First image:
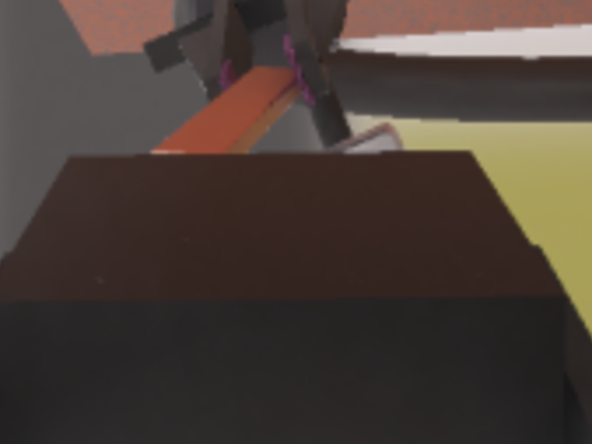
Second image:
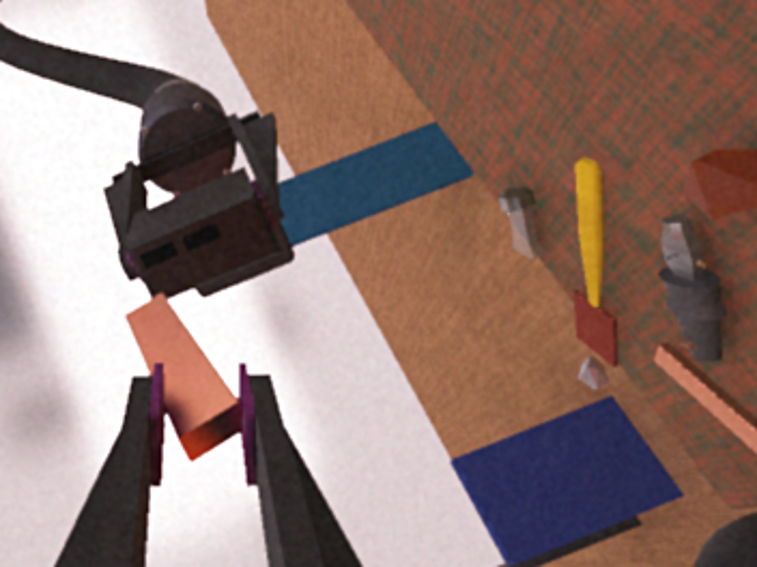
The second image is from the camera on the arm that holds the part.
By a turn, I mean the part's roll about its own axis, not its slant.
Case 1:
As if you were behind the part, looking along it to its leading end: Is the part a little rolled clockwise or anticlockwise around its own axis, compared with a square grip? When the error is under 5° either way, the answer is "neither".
anticlockwise

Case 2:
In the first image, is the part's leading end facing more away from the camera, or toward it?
toward
